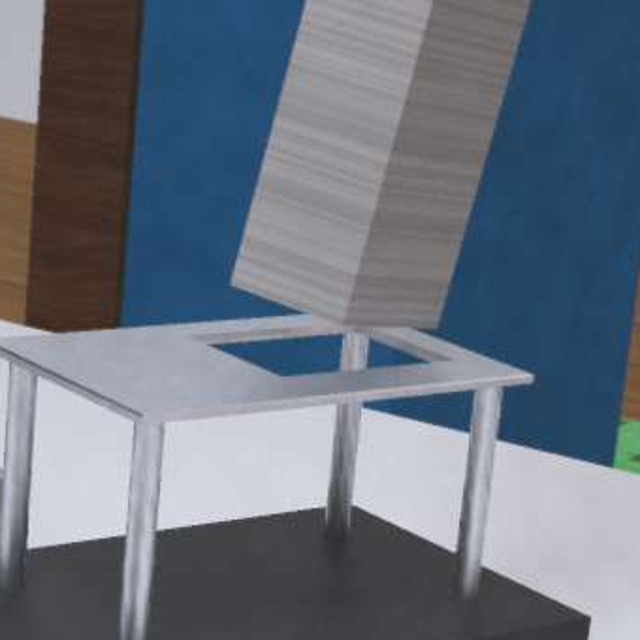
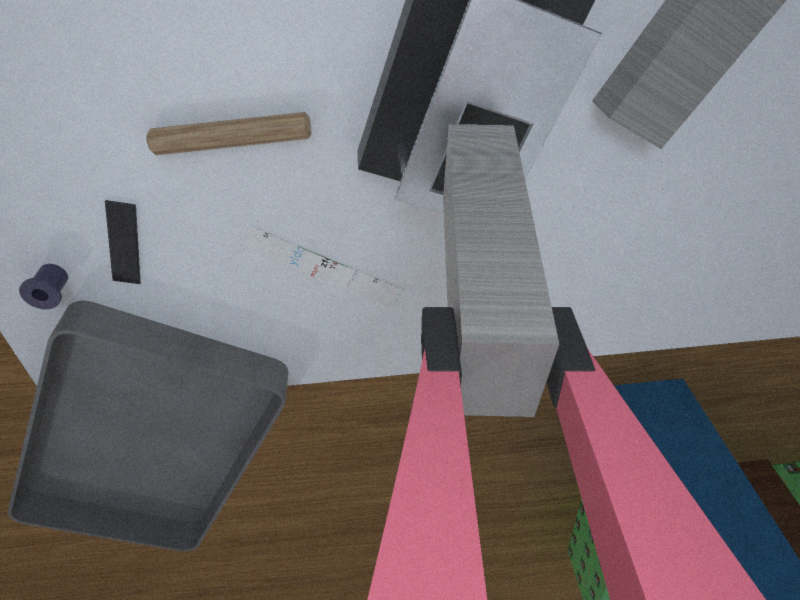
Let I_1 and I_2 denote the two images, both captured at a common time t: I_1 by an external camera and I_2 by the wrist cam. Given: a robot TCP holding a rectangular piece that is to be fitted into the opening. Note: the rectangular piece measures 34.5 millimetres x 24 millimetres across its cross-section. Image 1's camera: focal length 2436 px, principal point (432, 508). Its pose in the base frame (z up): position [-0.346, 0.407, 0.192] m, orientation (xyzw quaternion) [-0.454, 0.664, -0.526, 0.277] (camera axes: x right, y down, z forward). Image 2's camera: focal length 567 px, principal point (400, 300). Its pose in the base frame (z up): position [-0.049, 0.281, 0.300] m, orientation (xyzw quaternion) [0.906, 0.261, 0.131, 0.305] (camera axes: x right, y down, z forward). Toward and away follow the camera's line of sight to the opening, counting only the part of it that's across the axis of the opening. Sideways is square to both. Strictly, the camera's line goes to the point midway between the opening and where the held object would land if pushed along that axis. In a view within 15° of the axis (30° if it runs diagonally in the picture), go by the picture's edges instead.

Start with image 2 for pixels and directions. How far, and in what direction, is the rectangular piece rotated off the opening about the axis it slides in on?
19 degrees counterclockwise

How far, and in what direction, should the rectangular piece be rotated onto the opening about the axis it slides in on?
19 degrees clockwise

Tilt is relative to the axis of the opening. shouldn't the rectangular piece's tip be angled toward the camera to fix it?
no

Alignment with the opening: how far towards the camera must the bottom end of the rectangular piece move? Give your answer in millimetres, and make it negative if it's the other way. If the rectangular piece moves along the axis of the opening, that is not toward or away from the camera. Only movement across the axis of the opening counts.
-2.6

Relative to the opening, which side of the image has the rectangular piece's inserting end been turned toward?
Right

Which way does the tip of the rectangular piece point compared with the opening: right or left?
Right
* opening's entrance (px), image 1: (321, 348)
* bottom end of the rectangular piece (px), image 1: (335, 307)
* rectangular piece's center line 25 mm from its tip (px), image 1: (373, 172)
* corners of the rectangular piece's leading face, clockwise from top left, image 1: (230, 284), (330, 289), (437, 328), (342, 326)
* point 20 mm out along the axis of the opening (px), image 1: (332, 240)
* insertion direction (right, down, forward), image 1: [-0.11, 0.95, 0.29]
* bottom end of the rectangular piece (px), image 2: (476, 164)
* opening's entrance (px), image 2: (479, 158)
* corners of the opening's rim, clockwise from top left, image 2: (467, 103), (530, 125), (490, 206), (431, 189)
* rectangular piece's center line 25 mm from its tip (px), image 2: (480, 204)
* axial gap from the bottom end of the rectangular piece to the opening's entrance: 8.5 mm
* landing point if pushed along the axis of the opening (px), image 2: (472, 155)
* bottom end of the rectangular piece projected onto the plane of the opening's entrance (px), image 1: (331, 352)

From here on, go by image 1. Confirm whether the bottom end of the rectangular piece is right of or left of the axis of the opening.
right

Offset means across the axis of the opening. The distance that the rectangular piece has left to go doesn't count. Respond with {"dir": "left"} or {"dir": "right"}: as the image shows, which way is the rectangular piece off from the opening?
{"dir": "right"}
